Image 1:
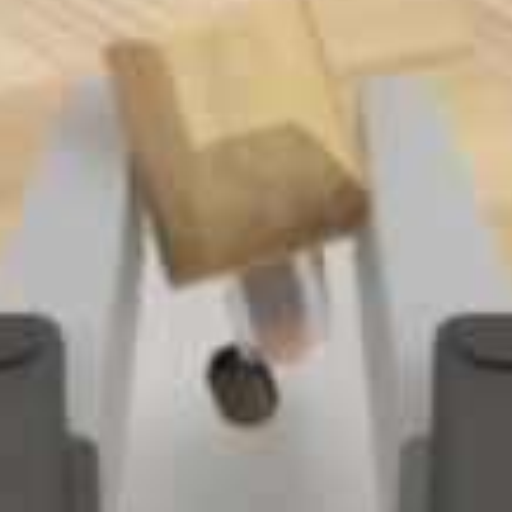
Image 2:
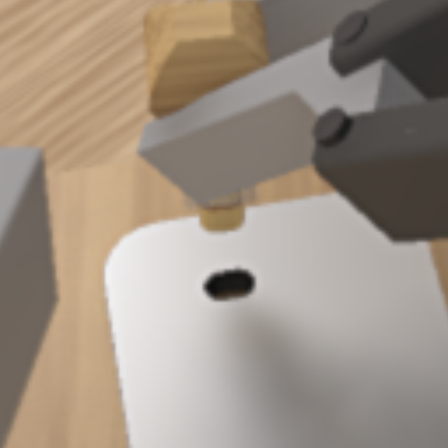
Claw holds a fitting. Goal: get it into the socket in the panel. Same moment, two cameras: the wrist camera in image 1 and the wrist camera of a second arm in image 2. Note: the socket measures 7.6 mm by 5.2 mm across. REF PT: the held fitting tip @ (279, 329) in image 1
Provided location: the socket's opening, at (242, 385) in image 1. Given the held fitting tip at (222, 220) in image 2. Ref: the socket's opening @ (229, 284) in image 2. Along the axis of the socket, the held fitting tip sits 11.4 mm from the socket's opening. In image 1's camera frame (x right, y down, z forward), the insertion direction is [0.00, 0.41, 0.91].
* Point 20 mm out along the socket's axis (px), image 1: (241, 301)
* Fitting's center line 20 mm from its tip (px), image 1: (260, 239)
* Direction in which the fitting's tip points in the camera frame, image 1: [0.08, 0.38, 0.92]
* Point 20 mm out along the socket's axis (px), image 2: (220, 199)
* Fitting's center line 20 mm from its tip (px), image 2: (214, 139)
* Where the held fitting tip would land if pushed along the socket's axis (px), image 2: (227, 267)
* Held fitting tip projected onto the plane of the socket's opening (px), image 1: (277, 374)

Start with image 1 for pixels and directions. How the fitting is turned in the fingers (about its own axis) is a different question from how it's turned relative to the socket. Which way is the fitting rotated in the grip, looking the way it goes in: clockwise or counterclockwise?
counterclockwise

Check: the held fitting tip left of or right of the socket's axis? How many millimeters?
3.1 mm right

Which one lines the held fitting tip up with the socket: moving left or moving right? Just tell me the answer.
Left

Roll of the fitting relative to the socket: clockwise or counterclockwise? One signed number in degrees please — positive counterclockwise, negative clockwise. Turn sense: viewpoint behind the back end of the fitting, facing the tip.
-4

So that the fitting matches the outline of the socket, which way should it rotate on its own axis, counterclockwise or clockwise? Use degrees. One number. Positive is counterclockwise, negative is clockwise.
4

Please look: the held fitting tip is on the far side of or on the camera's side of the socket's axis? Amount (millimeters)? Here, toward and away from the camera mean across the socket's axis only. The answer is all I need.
1.0 mm to the far side

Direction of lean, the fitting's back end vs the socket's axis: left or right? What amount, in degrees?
5° left

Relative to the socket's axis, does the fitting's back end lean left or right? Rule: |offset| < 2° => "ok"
Left

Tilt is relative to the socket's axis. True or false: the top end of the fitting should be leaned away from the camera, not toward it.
True

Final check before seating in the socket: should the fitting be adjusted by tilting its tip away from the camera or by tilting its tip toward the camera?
It should be adjusted by tilting its tip 2° toward the camera.

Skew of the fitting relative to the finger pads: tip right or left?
Right

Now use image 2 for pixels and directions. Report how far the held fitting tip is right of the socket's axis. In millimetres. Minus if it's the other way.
0.0
